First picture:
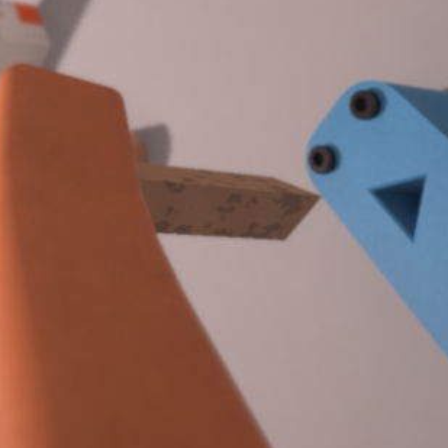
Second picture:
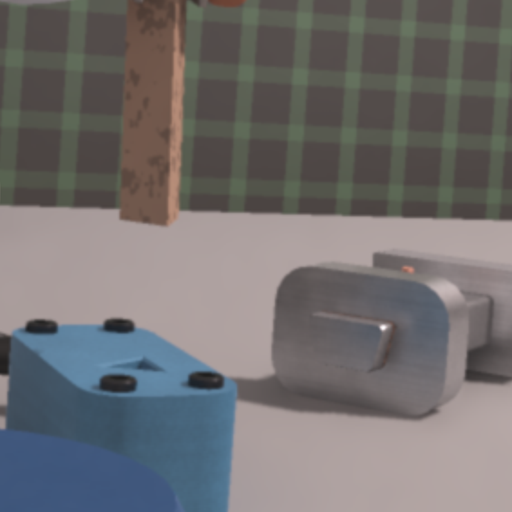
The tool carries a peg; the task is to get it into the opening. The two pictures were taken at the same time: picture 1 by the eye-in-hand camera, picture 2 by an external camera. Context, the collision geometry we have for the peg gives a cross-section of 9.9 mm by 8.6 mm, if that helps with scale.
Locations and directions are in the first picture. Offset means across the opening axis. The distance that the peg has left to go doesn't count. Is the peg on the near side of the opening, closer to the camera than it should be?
No
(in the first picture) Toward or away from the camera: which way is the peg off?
Away from the camera
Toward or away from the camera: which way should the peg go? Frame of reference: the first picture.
Toward the camera
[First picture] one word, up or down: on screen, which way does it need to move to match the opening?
up
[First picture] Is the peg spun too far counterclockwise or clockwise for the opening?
Clockwise
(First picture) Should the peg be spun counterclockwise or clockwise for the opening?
Counterclockwise
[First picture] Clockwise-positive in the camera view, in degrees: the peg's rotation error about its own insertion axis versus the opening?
29.5°
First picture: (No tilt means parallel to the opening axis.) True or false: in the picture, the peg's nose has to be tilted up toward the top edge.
True
